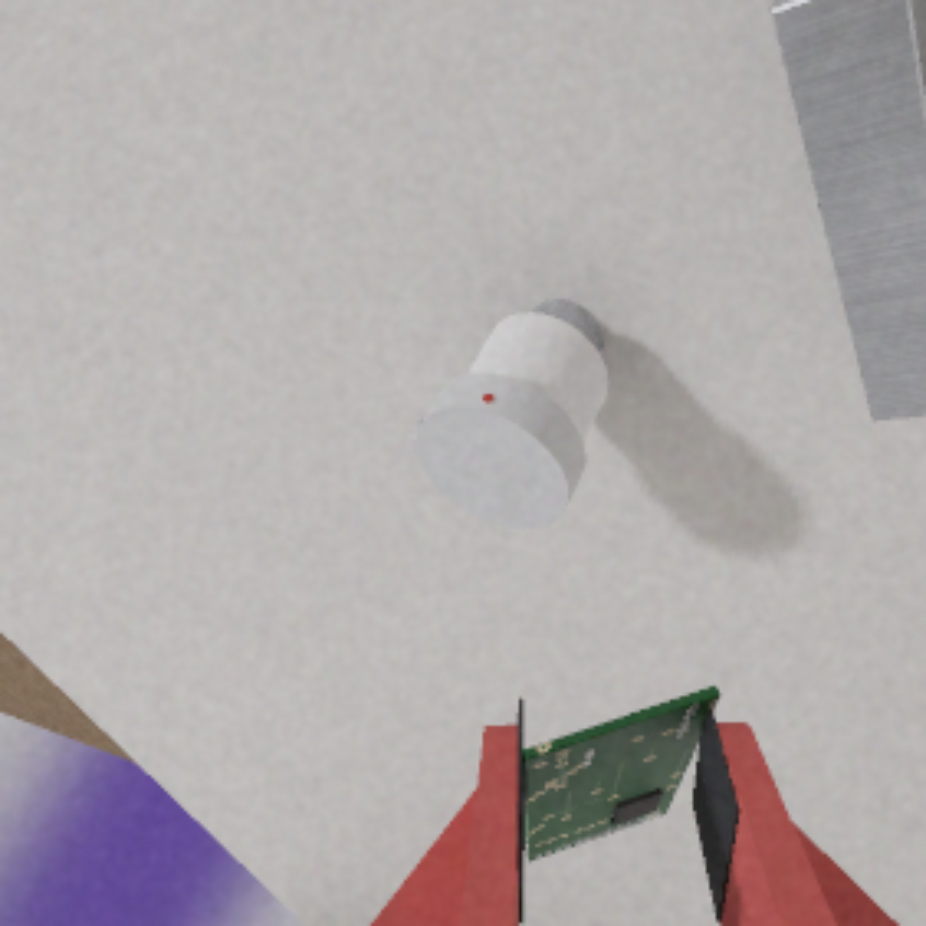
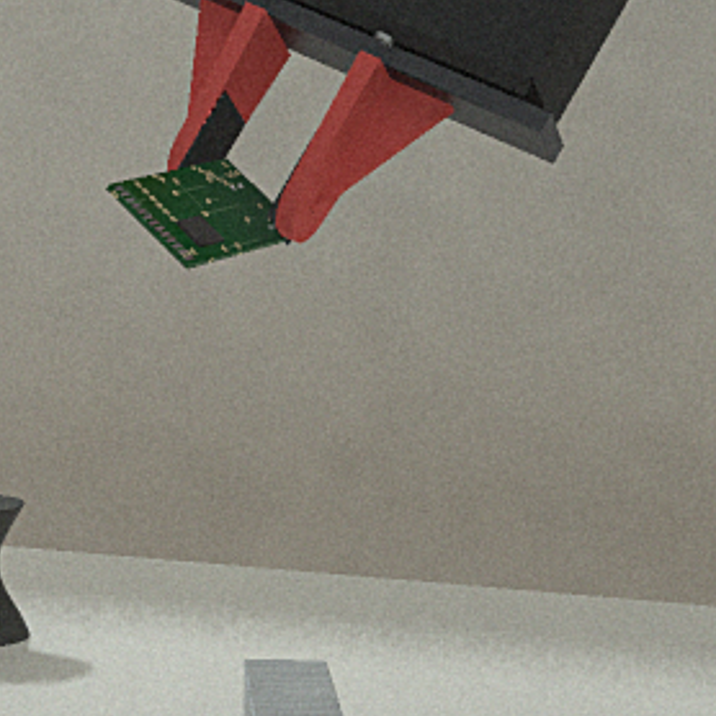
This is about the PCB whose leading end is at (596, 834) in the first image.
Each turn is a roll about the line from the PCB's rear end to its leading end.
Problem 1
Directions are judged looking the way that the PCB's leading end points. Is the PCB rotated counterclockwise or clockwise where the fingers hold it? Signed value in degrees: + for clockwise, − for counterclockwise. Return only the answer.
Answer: -19
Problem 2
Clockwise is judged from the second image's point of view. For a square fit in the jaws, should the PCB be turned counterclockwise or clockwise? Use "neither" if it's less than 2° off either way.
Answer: Counterclockwise
